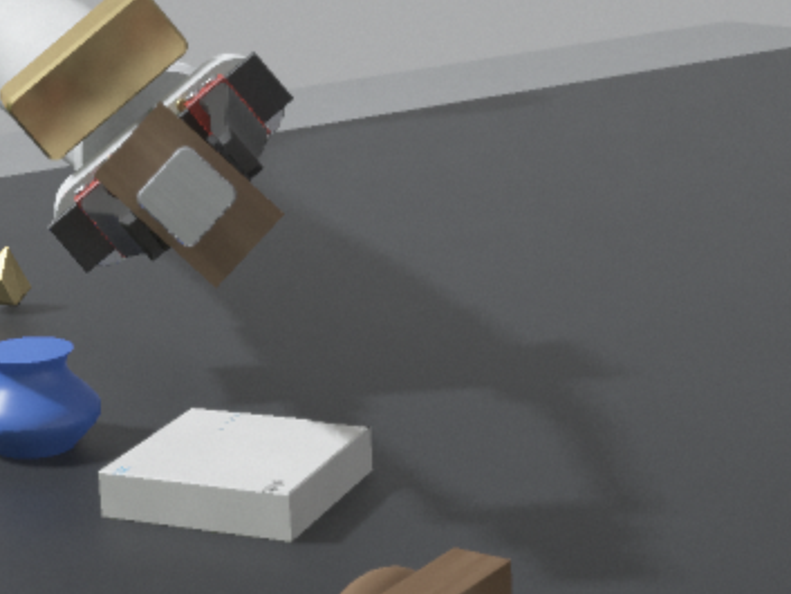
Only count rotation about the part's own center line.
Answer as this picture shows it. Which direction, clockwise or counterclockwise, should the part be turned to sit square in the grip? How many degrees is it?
clockwise, 7 deg

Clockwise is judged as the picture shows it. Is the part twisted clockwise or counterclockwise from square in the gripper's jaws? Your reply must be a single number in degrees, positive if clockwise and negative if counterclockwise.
-7

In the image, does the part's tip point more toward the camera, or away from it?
toward
